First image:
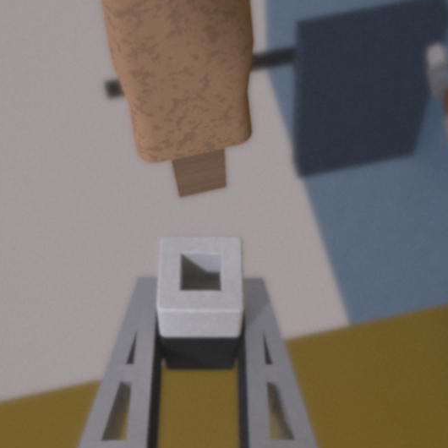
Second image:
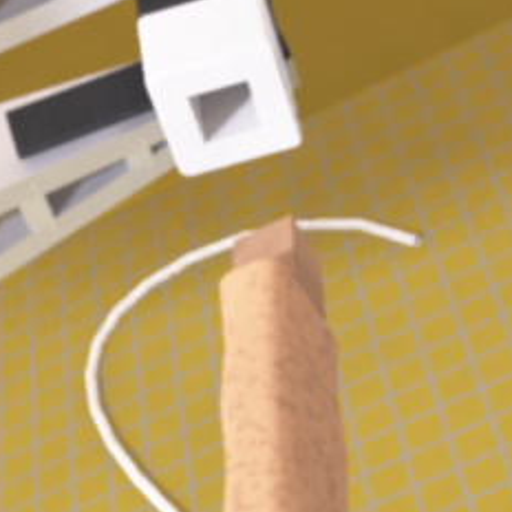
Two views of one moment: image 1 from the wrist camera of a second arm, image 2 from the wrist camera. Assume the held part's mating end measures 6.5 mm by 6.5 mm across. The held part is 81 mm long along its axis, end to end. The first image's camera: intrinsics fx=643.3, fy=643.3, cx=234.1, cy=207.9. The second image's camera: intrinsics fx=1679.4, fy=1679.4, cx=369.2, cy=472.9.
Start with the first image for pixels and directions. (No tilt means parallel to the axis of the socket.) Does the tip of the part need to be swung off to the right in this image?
No.
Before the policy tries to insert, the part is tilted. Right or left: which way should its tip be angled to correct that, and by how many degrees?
Left, 3.7 degrees
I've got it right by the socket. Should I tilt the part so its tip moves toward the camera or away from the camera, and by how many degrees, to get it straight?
Tip toward the camera, 4.9°
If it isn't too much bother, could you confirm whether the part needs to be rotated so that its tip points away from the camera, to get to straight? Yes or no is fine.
No
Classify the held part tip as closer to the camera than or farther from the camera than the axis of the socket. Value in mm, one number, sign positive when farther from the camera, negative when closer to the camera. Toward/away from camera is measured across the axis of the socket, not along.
+2.6
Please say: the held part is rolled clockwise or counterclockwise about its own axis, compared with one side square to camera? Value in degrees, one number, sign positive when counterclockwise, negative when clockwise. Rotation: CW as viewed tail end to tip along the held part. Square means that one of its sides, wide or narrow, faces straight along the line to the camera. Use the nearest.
+6.2
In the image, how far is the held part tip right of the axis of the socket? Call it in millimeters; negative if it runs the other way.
-0.6
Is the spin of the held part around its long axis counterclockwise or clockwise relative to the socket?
counterclockwise
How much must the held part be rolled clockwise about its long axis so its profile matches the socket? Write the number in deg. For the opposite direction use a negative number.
+13.2
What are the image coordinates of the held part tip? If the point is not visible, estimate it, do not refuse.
(198, 173)
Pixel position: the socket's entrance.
(201, 271)
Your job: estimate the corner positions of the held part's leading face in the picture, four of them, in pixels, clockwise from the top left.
(169, 158), (215, 148), (227, 188), (179, 199)
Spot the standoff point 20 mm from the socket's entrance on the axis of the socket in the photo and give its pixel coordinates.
(202, 207)
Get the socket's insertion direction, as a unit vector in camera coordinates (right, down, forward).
[-0.05, 0.53, 0.85]
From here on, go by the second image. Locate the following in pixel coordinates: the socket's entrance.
(226, 113)
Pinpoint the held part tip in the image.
(277, 249)
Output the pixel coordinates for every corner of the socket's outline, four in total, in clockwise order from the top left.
(188, 97), (248, 80), (264, 129), (205, 145)
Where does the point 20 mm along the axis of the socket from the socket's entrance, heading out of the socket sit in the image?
(248, 232)
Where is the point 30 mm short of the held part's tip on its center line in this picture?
(287, 465)
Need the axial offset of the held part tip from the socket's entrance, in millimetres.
24.4 mm
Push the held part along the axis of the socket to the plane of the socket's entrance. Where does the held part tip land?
(248, 102)
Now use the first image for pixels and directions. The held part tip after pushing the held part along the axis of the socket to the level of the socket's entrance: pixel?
(197, 257)
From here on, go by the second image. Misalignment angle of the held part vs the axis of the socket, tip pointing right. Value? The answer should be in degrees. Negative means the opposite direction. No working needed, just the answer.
+5.4
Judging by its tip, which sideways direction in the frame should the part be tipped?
Left
